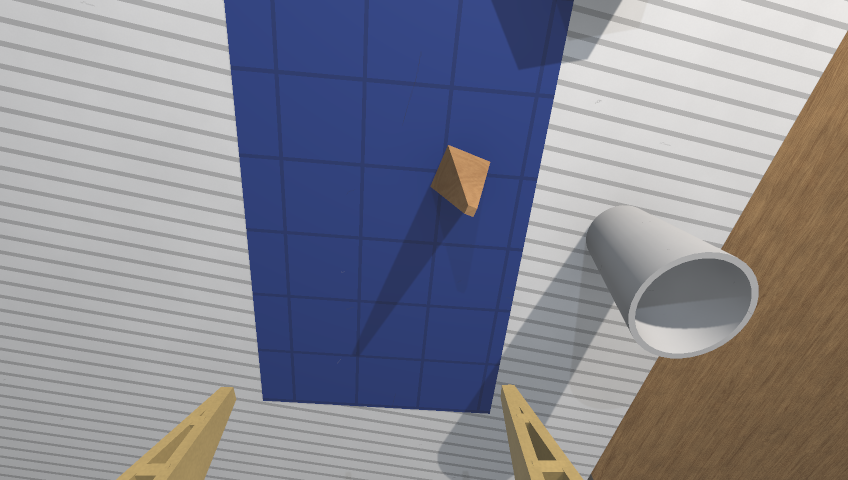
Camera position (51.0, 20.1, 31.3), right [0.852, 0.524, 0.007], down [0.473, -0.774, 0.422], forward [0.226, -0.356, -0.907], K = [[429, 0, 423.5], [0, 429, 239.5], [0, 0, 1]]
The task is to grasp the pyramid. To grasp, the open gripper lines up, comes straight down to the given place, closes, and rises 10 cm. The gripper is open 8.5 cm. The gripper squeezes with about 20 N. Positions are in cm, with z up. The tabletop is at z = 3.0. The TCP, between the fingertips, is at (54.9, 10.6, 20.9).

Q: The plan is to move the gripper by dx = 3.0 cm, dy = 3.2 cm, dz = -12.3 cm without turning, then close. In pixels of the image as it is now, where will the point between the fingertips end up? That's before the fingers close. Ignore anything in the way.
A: (465, 216)

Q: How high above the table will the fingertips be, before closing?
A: 5.6 cm

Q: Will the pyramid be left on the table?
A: Yes

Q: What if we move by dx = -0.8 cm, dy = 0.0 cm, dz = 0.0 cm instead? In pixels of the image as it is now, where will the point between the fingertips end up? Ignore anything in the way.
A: (346, 382)

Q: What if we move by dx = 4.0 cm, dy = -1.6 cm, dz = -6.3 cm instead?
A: (438, 350)

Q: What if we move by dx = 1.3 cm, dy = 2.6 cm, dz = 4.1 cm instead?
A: (458, 478)

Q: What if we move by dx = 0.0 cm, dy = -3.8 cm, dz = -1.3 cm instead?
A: (324, 432)
